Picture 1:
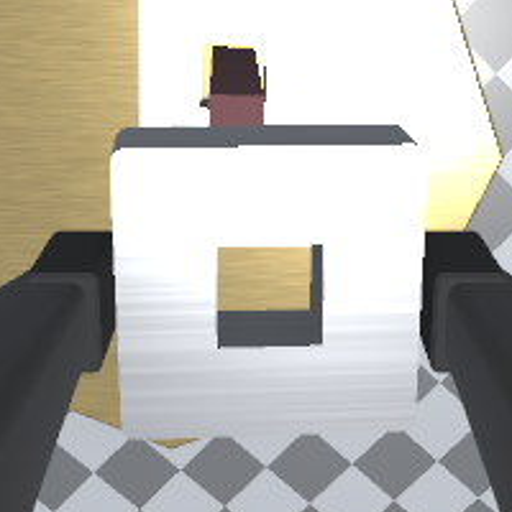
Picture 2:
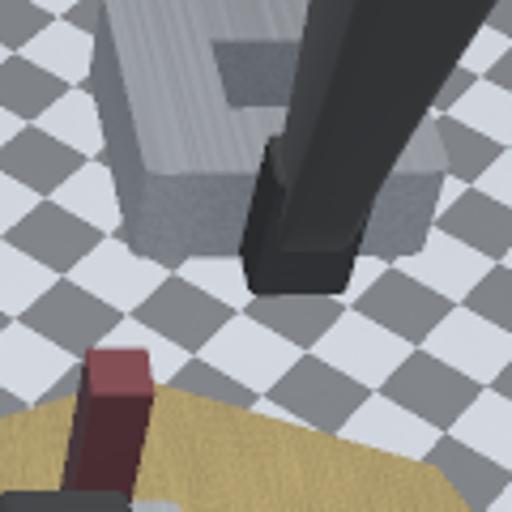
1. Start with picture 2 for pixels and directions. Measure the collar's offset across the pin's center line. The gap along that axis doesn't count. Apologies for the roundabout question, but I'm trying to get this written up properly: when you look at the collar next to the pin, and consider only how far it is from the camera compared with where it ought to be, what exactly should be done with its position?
Move it closer to the camera
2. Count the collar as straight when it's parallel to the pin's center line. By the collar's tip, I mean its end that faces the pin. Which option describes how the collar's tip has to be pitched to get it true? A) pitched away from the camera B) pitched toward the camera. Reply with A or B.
A
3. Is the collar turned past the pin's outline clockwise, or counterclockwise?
counterclockwise
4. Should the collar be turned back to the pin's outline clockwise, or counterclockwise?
clockwise
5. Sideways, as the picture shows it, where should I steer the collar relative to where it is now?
Further left
